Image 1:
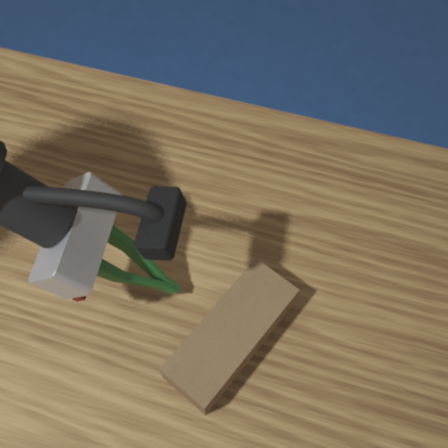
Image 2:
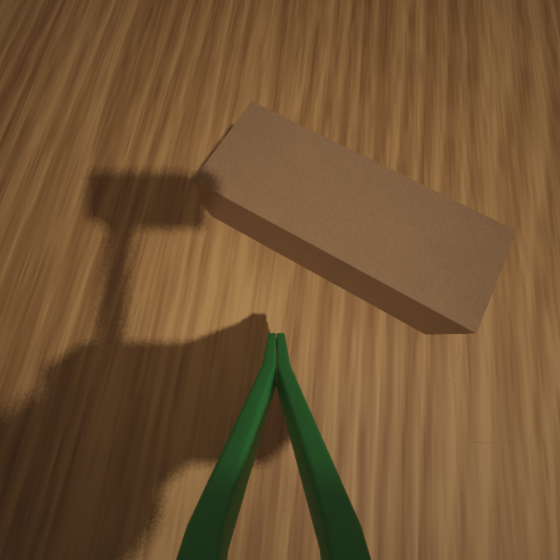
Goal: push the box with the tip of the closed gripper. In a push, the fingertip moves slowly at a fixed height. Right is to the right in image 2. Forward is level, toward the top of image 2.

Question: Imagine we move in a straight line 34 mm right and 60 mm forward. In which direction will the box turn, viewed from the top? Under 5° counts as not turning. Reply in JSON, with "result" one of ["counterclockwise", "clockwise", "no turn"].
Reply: {"result": "no turn"}
